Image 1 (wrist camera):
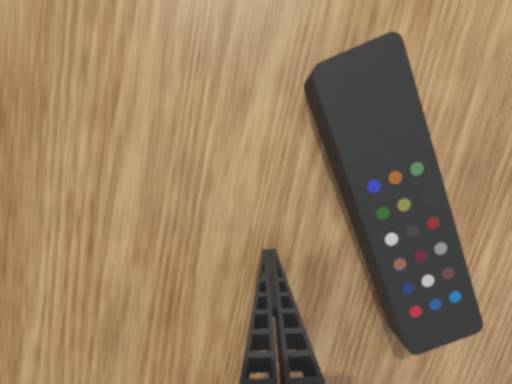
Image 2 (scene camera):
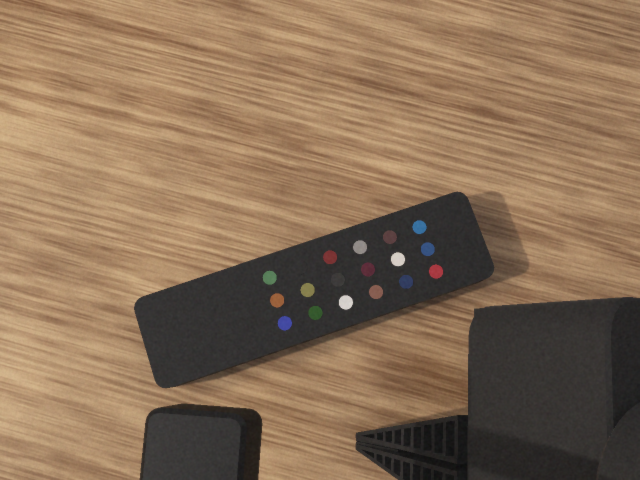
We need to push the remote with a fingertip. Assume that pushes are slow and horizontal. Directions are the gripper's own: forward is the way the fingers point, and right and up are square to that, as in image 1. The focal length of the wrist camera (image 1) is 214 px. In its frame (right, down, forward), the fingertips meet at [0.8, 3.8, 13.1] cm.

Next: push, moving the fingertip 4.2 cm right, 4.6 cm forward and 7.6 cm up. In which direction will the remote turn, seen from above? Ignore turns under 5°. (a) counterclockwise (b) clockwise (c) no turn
b

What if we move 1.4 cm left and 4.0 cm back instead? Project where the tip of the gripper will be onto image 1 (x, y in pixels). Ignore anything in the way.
[244, 327]
